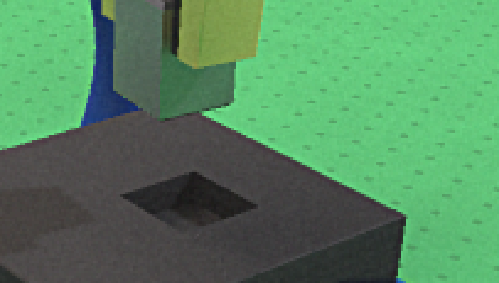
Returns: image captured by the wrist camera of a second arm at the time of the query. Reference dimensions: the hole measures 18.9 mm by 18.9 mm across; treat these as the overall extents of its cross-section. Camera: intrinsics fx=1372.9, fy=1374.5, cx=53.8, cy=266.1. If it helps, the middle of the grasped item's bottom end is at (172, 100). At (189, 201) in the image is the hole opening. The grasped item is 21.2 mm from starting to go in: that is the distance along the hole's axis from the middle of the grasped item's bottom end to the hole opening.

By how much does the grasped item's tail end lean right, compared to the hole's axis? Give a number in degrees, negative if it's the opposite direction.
-1

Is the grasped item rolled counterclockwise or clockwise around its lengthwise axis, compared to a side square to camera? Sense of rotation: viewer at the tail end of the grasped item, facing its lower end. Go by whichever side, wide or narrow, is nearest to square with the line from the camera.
Counterclockwise

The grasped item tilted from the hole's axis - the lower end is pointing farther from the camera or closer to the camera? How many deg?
1° farther

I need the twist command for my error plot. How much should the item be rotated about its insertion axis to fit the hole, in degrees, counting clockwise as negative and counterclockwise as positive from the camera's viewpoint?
7°

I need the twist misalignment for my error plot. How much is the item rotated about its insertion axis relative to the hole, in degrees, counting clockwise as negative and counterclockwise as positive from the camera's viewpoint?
-7°
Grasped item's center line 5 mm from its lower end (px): (173, 75)
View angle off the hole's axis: 63°
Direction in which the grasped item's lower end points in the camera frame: [0.01, 0.86, 0.50]
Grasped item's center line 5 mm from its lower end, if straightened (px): (173, 74)
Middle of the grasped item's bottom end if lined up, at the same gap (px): (195, 97)
